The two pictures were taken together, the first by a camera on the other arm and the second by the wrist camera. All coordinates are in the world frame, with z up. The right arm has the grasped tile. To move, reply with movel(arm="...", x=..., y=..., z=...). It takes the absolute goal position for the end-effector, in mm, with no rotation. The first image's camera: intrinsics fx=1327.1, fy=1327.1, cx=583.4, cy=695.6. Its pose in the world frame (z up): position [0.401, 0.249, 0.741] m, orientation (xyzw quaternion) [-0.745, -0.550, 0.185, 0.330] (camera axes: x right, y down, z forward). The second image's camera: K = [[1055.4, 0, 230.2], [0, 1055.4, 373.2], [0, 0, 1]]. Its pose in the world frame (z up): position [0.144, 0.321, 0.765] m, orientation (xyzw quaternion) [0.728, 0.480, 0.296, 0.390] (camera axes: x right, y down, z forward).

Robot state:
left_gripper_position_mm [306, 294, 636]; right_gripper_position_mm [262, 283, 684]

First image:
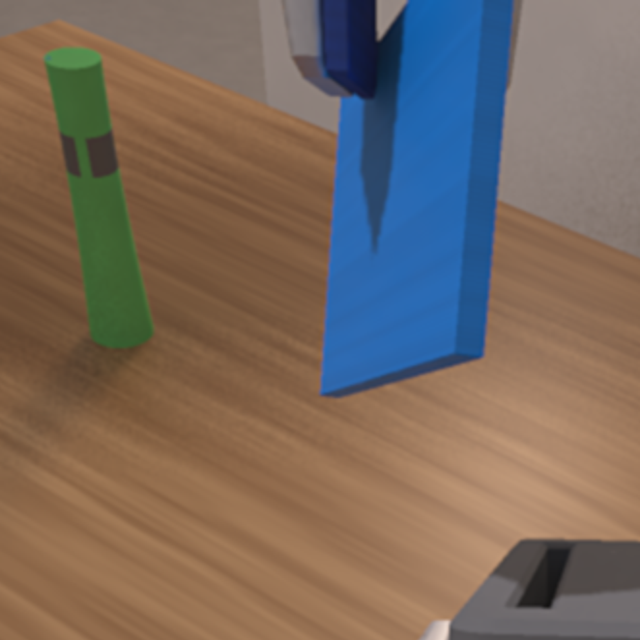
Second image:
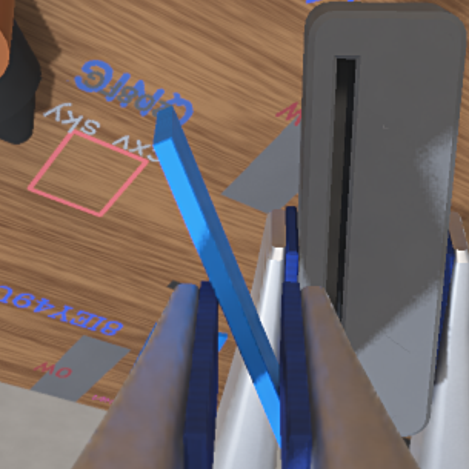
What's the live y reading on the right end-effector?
283
